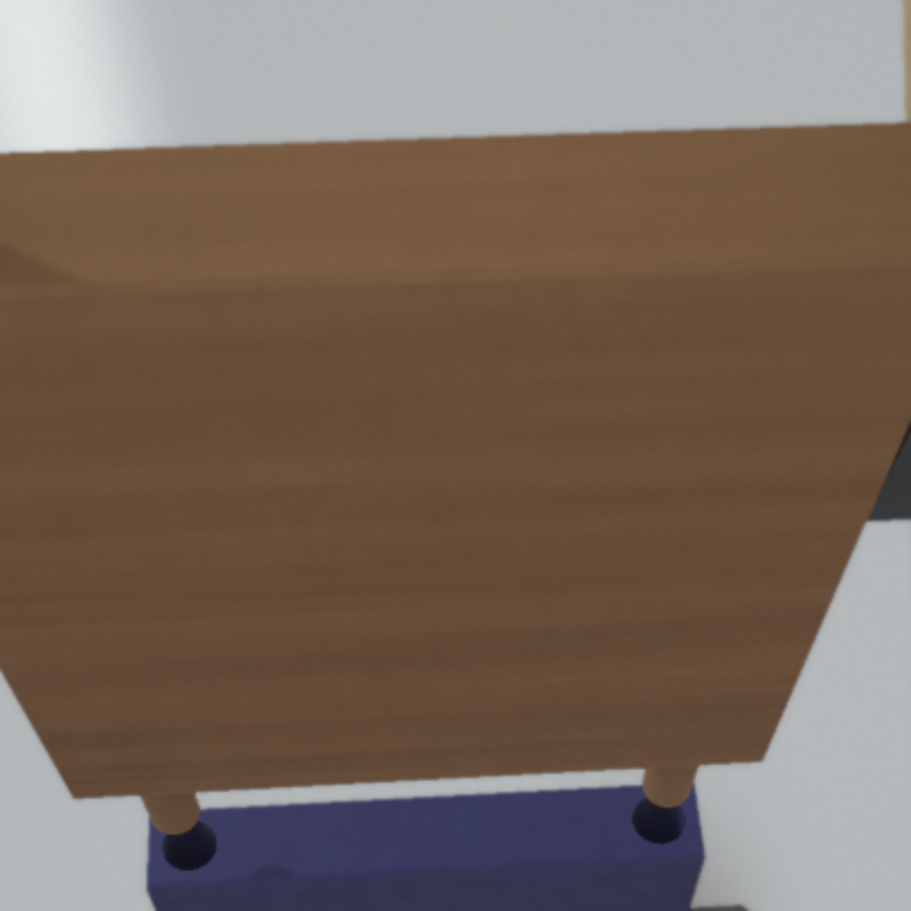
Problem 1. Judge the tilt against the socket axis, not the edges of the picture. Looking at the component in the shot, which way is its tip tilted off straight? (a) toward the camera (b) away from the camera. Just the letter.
b
